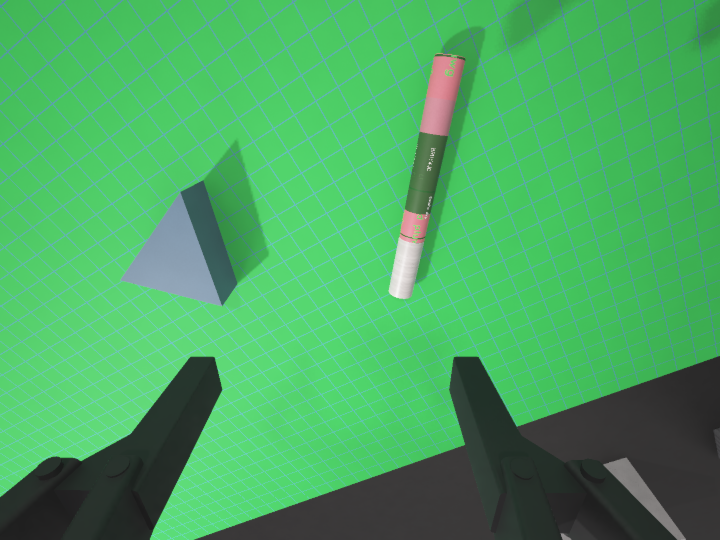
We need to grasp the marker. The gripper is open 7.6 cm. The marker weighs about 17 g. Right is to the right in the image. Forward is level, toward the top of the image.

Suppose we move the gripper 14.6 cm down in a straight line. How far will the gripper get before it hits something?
About 11.5 cm
